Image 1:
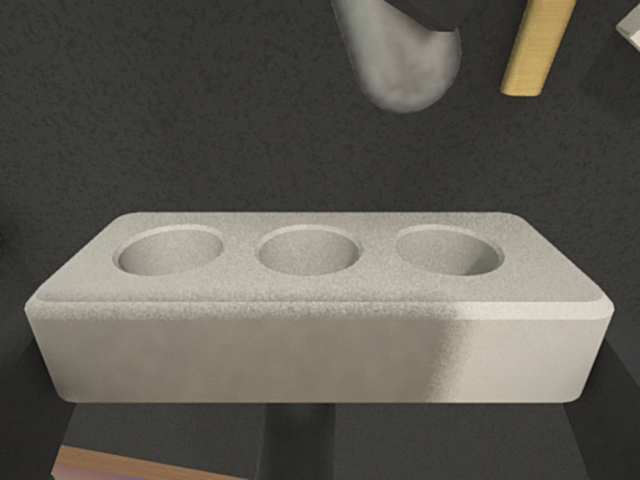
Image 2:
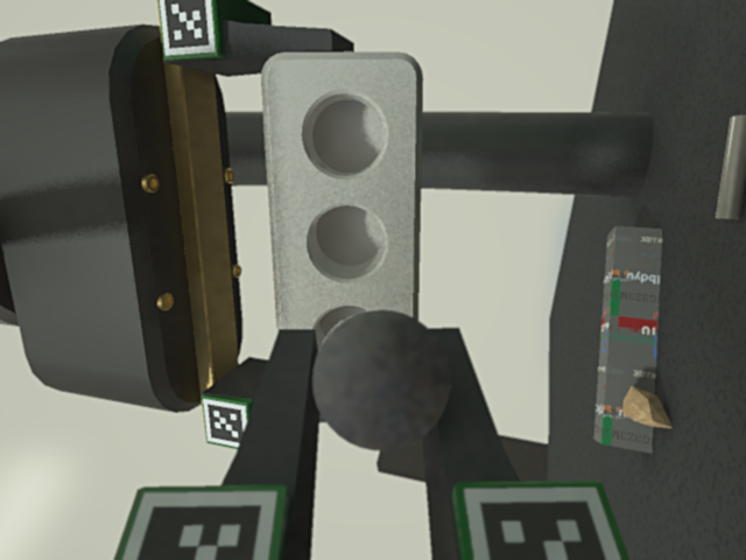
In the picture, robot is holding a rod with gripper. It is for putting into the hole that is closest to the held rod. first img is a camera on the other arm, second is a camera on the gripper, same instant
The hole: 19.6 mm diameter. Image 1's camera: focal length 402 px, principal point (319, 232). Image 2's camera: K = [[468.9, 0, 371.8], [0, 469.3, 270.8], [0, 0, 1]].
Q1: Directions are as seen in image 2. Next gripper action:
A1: Tilt the rod's back end 3.2 degrees left and 21.3 degrees away from the camera, pivoting on its tip. Shift the rod 3 mm left and 7 mm away from the camera. Then push it straight in.
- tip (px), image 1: (419, 109)
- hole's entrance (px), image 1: (446, 247)
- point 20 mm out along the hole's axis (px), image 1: (462, 145)
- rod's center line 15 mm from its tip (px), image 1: (394, 19)
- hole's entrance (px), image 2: (349, 340)
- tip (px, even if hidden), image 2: (361, 356)
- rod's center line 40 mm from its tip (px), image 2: (381, 377)
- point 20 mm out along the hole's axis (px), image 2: (346, 374)
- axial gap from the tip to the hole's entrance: 26 mm
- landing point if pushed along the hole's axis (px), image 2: (362, 315)
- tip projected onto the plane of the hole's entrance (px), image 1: (406, 238)
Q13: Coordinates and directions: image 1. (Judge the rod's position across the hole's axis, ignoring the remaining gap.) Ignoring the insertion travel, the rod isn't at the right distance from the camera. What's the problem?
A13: It's too far from the camera.
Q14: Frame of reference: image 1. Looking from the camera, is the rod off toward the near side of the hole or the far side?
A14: Far side
